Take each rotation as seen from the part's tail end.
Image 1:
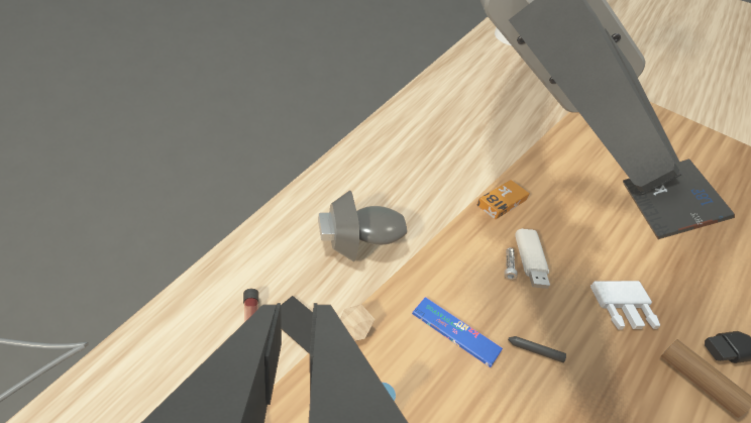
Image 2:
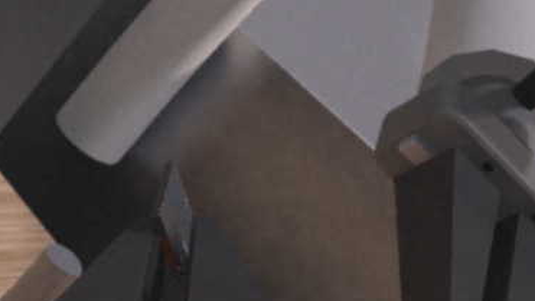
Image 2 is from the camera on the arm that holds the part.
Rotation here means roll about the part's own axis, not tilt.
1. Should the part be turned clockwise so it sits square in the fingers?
yes
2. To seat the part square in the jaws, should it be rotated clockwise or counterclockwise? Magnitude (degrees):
clockwise, 18 deg
